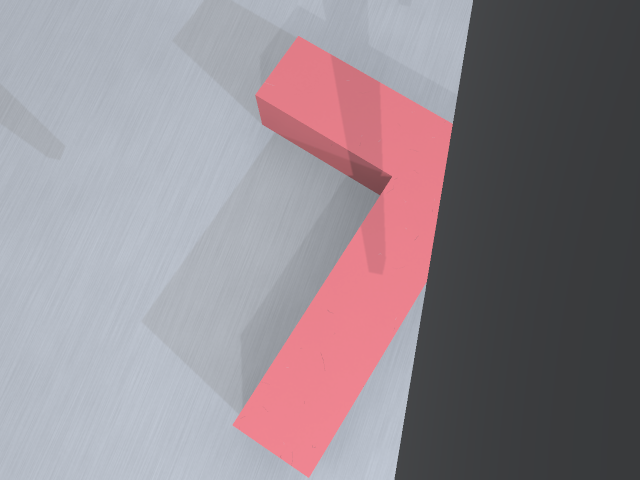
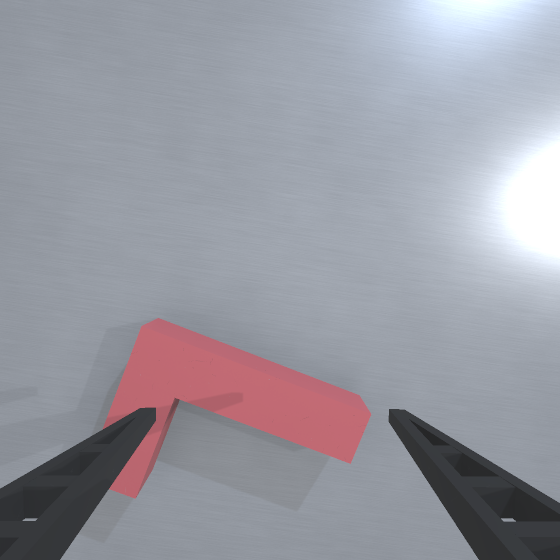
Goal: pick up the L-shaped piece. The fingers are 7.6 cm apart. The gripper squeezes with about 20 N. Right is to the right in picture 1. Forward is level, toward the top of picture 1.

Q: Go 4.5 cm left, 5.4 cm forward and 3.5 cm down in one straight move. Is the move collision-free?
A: Yes
